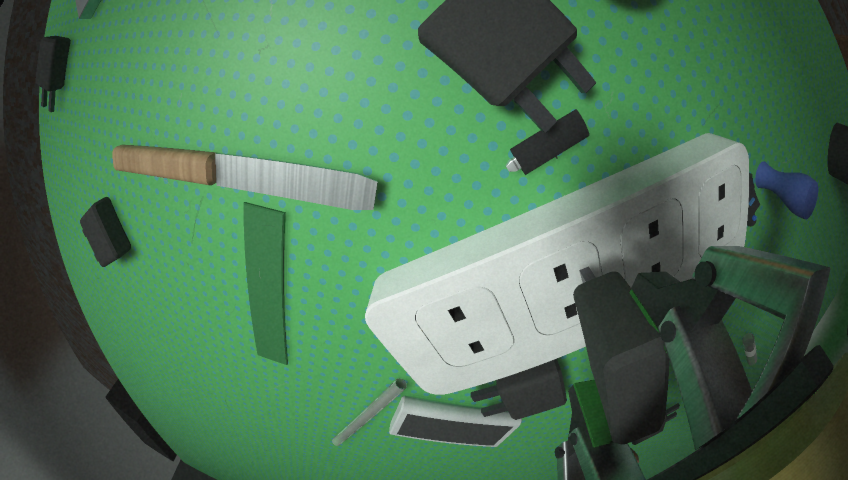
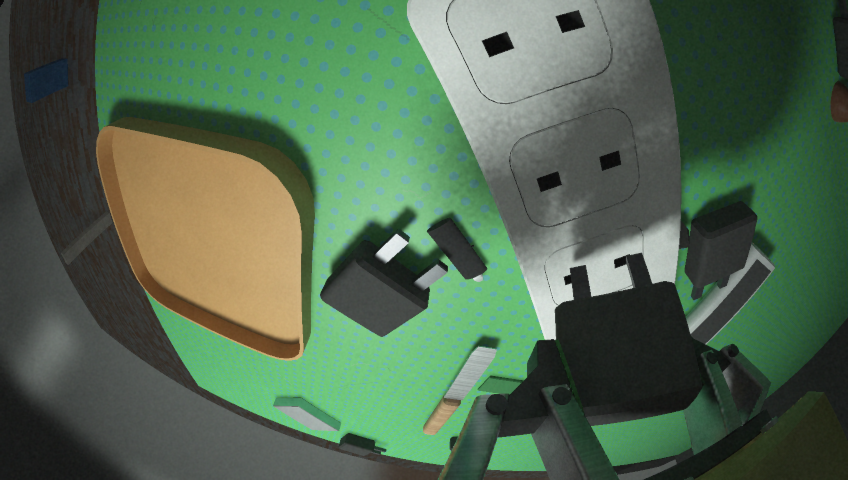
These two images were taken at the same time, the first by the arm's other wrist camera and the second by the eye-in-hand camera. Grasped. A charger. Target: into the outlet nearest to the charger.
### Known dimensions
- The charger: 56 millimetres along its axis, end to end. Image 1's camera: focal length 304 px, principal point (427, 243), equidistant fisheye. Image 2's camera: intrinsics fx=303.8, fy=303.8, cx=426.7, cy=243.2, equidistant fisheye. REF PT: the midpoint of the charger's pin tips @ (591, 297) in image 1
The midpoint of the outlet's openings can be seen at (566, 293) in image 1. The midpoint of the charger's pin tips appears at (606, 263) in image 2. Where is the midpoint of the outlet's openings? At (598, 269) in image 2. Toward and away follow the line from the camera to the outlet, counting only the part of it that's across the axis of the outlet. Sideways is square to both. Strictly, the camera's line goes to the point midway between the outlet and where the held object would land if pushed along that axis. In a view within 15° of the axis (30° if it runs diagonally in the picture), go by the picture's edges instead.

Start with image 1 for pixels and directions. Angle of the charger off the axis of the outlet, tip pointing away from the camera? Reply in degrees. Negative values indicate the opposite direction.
11

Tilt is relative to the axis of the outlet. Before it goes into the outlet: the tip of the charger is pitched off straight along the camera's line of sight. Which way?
Away from the lens

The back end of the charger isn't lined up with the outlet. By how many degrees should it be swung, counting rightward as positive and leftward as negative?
+3°

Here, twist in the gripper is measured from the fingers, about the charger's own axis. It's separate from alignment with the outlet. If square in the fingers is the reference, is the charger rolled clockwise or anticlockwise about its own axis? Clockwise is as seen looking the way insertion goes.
anticlockwise

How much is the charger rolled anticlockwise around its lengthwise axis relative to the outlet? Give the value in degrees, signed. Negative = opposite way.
1

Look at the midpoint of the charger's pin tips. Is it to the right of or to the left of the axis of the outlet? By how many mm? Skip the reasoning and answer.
8 mm right

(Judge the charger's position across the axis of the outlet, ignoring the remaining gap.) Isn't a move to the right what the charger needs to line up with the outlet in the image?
No
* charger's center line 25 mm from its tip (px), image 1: (610, 335)
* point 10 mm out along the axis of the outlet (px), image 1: (574, 308)
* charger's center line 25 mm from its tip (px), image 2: (618, 321)
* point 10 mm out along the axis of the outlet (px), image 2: (606, 287)
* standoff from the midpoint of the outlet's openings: 6 mm
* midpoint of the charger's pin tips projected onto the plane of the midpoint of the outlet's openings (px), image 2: (600, 252)
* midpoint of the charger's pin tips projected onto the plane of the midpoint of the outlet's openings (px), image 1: (585, 288)

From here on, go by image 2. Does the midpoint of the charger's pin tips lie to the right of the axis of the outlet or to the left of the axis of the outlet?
right

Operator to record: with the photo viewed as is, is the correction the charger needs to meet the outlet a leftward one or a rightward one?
Leftward
